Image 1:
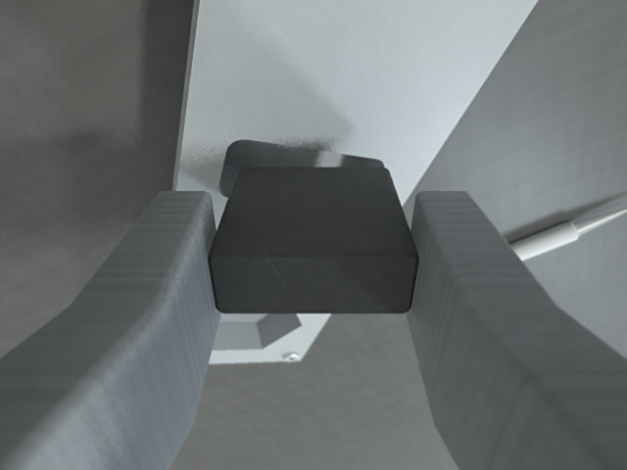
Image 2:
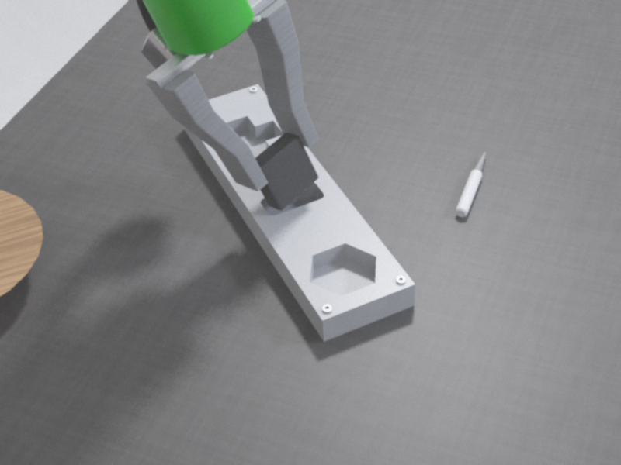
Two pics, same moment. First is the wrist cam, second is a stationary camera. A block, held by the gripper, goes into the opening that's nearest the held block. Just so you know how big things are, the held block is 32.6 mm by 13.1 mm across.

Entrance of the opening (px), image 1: (303,179)
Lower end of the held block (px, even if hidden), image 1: (313,193)
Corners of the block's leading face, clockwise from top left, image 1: (240,168), (386,168), (382,216), (244,216)
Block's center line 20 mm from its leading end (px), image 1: (313,245)
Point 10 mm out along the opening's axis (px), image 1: (311,211)
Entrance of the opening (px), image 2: (292,198)
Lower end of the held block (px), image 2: (294,191)
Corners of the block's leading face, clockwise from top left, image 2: (269,205), (306,173), (318,178), (281,210)
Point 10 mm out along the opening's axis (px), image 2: (291,185)
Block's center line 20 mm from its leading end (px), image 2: (280,165)
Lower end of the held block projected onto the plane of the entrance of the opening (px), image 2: (294,197)
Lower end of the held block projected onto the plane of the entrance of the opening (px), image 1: (309,179)
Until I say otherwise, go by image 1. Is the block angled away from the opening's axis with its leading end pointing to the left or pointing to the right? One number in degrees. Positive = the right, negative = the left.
6.9
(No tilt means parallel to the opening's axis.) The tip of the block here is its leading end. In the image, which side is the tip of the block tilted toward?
Right
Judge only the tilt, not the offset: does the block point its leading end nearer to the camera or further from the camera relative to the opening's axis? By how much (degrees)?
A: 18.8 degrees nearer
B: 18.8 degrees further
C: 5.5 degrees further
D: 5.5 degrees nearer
B
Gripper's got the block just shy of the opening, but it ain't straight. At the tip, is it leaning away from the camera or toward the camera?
Away
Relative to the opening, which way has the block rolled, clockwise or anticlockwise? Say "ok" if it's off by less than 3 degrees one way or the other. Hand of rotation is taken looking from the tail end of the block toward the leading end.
Anticlockwise
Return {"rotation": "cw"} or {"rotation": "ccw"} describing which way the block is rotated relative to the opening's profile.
{"rotation": "ccw"}
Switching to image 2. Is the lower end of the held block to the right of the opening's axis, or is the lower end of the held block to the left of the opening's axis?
Right
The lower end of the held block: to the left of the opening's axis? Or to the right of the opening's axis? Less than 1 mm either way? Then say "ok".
Right
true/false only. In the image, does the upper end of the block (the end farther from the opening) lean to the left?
true
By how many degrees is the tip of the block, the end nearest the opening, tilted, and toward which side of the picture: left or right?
18.7° to the right
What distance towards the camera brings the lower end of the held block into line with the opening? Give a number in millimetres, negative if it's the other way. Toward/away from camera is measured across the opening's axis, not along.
0.7
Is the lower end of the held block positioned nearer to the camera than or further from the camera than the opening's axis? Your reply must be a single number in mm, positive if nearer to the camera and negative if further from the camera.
-0.7
